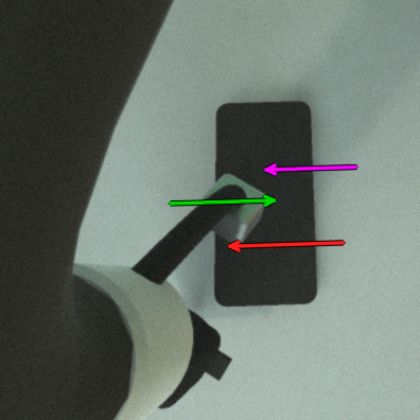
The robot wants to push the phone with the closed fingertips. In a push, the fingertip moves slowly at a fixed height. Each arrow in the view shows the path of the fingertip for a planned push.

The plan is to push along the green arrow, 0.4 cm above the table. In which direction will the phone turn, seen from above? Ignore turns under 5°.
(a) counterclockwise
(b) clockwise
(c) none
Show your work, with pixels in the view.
The push goes from (170, 203) to (273, 200).
In the view, it goes mostly right.
The center of mass is at (265, 200).
The push's line passes through the center of mass.
Pushing right, through the center of mass, slides it with almost no turn.
Answer: c
